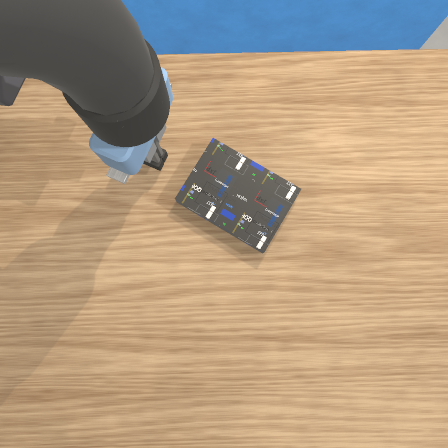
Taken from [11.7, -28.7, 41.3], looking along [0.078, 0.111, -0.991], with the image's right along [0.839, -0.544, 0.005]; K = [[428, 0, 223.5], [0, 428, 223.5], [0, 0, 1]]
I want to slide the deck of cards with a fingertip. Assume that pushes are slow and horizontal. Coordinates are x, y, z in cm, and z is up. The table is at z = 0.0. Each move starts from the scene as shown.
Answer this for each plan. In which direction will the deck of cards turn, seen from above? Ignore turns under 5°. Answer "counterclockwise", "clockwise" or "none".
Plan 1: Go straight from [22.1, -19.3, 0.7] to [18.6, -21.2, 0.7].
counterclockwise
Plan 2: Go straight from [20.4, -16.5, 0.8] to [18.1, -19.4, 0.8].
counterclockwise
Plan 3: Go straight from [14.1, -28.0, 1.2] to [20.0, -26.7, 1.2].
counterclockwise
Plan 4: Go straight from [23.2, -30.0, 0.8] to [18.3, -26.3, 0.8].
clockwise
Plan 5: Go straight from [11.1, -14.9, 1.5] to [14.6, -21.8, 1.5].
counterclockwise
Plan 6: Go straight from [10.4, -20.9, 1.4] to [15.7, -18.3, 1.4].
clockwise
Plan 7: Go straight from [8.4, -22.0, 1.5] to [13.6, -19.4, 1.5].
clockwise
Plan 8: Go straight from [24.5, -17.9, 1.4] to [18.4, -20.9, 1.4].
counterclockwise
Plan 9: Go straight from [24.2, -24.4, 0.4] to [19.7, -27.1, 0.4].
clockwise
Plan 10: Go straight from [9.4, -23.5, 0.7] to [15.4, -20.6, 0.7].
clockwise
